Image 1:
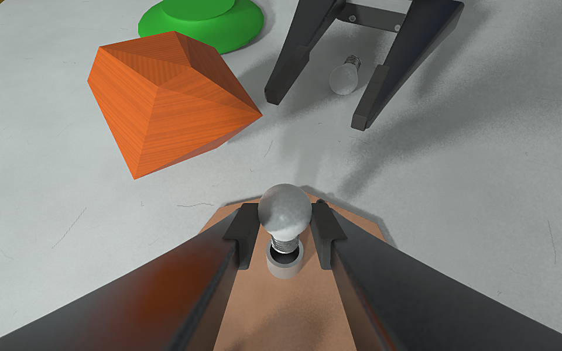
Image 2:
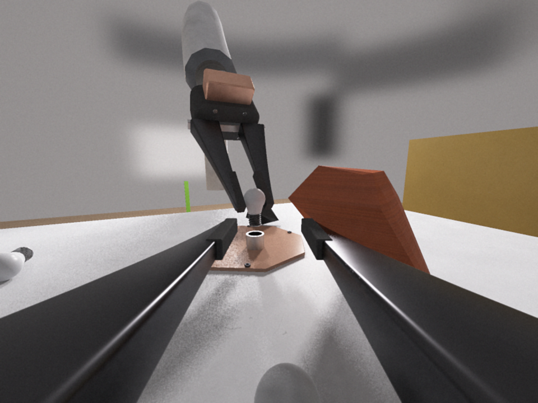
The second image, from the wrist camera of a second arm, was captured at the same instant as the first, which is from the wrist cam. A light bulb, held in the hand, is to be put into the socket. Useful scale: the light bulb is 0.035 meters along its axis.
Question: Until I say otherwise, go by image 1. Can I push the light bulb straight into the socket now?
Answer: Yes. It's lined up and straight, so slide it straight in.
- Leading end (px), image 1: (285, 241)
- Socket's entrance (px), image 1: (284, 250)
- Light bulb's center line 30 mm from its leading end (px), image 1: (284, 202)
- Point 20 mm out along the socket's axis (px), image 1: (284, 228)
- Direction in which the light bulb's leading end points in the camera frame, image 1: [0.00, 0.61, 0.79]
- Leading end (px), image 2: (254, 225)
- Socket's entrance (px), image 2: (255, 233)
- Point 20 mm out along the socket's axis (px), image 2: (254, 212)
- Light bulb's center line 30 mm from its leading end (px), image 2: (254, 193)
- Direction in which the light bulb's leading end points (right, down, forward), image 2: [0.01, 0.98, 0.18]
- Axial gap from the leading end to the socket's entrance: 8 mm
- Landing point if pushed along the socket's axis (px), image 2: (255, 233)
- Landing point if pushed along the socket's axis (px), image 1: (285, 249)
